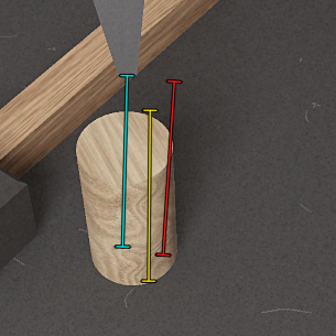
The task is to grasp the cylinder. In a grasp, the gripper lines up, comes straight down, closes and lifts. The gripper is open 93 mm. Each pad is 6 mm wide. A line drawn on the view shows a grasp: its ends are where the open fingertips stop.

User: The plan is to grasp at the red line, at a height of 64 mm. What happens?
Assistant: It slips out as the fingers close.
